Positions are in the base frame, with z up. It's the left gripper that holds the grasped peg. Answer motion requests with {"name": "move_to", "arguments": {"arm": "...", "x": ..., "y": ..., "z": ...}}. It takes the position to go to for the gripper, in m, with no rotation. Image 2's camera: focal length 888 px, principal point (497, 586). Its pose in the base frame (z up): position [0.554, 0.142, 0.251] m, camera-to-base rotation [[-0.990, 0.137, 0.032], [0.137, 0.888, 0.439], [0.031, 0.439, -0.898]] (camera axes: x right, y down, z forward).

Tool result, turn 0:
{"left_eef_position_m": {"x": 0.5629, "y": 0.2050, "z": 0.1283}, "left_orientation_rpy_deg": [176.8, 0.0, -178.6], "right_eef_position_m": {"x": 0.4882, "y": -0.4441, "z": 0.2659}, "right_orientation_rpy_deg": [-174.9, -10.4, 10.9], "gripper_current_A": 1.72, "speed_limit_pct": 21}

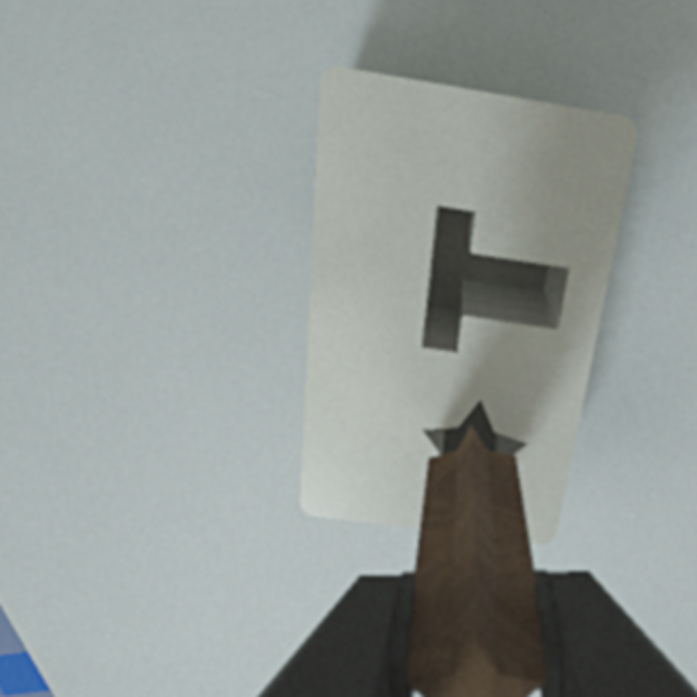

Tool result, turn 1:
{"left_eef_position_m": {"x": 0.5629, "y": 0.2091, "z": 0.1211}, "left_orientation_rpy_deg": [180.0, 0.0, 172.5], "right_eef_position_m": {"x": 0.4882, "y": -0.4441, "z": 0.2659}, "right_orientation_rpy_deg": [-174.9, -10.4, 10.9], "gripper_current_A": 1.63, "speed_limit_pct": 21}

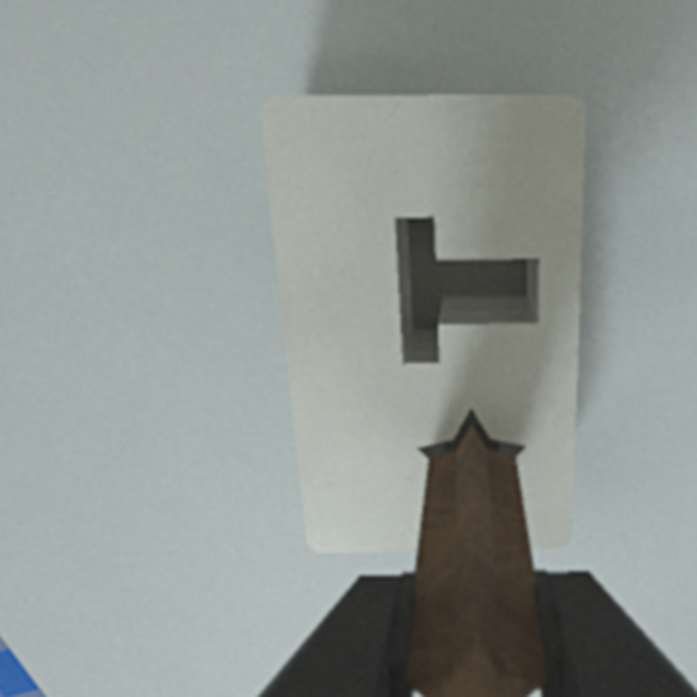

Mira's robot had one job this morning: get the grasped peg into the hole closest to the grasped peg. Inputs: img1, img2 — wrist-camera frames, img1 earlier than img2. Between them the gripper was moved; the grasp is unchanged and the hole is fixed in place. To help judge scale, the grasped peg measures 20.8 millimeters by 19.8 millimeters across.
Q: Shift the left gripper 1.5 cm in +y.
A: {"name": "move_to", "arguments": {"arm": "left", "x": 0.5629, "y": 0.2241, "z": 0.1211}}
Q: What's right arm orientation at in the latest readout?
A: [-174.9, -10.4, 10.9]
